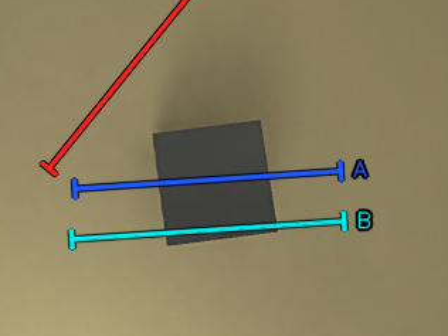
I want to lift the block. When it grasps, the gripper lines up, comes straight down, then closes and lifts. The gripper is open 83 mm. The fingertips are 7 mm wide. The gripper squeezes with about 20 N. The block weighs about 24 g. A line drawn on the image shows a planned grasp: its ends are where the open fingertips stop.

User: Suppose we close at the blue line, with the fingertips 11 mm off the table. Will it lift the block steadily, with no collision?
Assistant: Yes.
